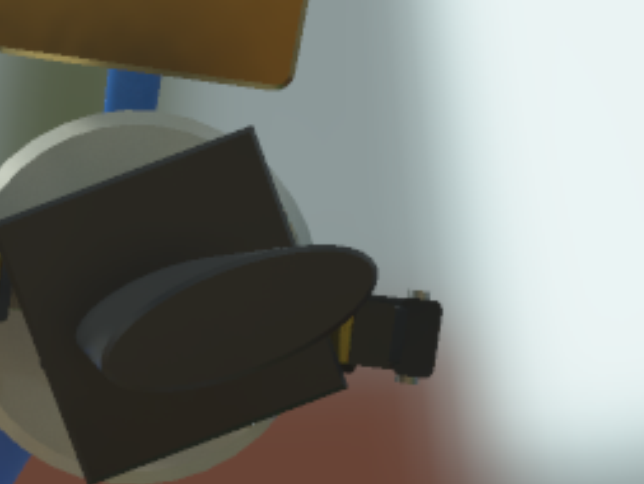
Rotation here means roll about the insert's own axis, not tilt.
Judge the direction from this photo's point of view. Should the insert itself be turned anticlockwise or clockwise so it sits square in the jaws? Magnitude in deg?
Clockwise, 28°
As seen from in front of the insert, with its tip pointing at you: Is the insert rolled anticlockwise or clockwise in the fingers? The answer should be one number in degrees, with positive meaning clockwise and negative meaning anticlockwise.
-28
